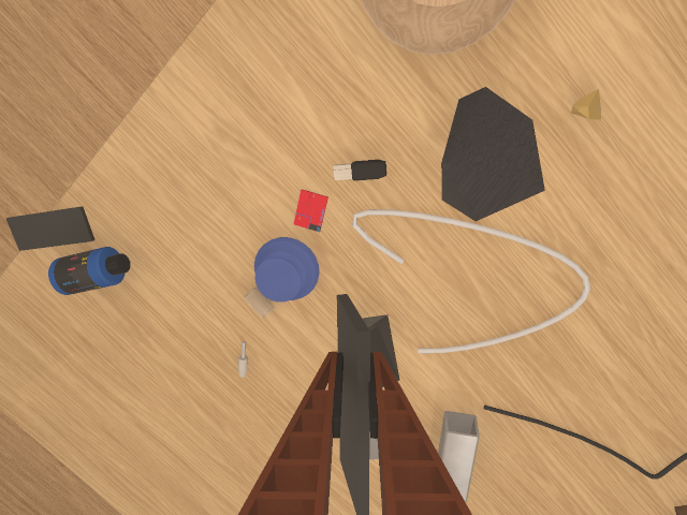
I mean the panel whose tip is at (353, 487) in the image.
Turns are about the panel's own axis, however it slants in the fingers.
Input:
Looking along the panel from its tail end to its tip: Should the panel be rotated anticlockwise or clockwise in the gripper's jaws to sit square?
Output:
Clockwise
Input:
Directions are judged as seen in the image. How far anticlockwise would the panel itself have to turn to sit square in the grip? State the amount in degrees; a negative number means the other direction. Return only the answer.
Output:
-15
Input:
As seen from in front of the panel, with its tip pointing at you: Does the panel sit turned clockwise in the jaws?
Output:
Yes
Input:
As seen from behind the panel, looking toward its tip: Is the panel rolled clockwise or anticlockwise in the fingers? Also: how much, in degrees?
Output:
Anticlockwise, 15°
